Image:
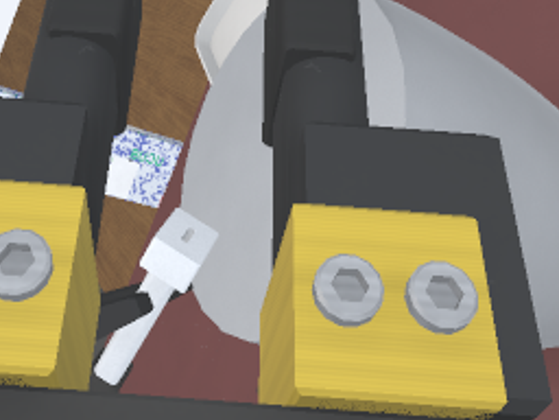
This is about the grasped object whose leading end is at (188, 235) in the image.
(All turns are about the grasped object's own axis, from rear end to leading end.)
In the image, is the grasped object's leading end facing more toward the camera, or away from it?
Toward
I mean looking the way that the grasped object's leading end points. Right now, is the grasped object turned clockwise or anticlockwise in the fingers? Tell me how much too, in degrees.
Clockwise, 17°
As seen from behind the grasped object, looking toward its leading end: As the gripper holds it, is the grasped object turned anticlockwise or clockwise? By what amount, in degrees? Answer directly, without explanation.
Clockwise, 17°
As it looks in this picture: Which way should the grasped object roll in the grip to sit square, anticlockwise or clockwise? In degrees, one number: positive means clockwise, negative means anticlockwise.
+17
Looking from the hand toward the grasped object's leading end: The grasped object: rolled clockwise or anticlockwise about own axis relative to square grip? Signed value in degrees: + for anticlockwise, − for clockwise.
-17
